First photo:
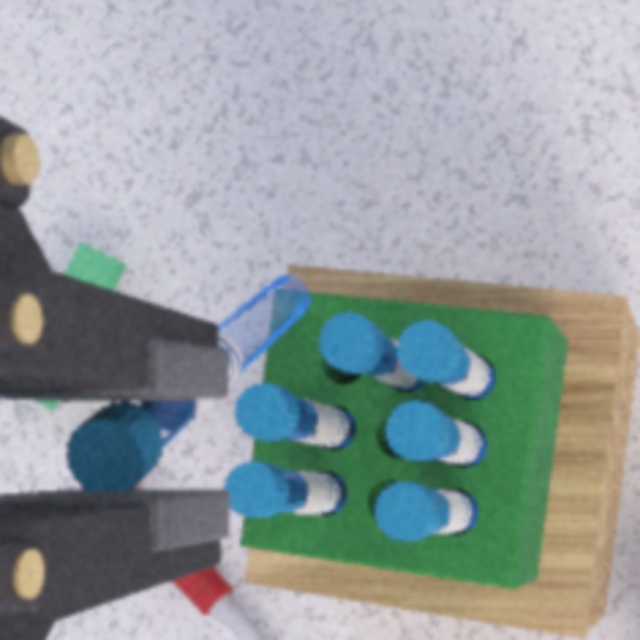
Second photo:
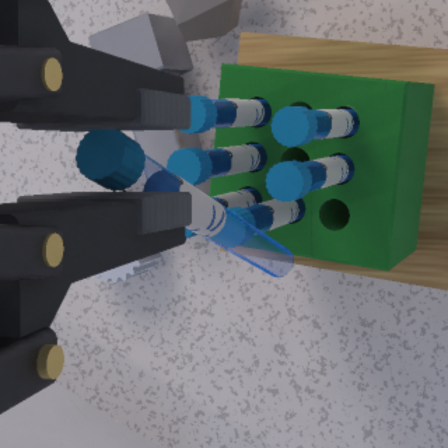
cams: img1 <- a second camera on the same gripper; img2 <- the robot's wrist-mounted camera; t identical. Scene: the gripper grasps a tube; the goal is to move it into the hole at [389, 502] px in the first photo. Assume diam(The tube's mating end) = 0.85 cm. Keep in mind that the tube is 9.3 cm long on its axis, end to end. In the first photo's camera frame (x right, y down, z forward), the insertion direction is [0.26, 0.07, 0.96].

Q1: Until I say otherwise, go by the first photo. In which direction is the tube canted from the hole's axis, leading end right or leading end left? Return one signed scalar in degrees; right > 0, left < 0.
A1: -2
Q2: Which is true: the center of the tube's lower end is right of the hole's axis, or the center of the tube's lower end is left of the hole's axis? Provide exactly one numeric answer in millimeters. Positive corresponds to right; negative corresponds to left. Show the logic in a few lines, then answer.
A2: Leading end at [289, 295], hole at [389, 502]
Gap along the axis ≈ 46.3 mm
Pushed straight in, it lands at [351, 328]
Its miss has a component of 37.9 px left
Scale that way ≈ 4.38 px/mm
Offset = 37.9 / 4.38 = 8.7 mm
So: -8.7
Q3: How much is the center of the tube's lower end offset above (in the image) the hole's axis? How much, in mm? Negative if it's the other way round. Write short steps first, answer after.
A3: Leading end at [289, 295], hole at [389, 502]
Gap along the axis ≈ 46.3 mm
Pushed straight in, it lands at [351, 328]
Its miss has a component of 175.0 px up in the image
Scale that way ≈ 4.5 px/mm
Offset = 175.0 / 4.5 = 38.9 mm
So: 38.9
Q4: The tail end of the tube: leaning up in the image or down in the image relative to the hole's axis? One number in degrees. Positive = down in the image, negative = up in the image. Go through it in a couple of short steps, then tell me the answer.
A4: Leading end at [289, 295]
50 mm back along its center line: [209, 366]
If it were straight, that would be at [193, 245]
The difference has a component of 118.3 px down in the image
At about 6.39 px/mm, that's 118.3 / 6.39 = 18.5 mm
Its tail end leans asin(18.5 / 50) = 22° that way, so its leading end points up in the image
So: 22
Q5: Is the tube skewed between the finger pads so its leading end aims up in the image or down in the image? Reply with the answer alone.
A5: up
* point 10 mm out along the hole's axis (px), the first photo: [379, 502]
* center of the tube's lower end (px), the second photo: [280, 262]
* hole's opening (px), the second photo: [299, 117]
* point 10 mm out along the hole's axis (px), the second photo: [289, 117]
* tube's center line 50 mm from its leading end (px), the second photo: [201, 214]
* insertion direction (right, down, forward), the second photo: [0.35, -0.04, 0.94]
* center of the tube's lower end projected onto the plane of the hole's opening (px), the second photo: [329, 239]
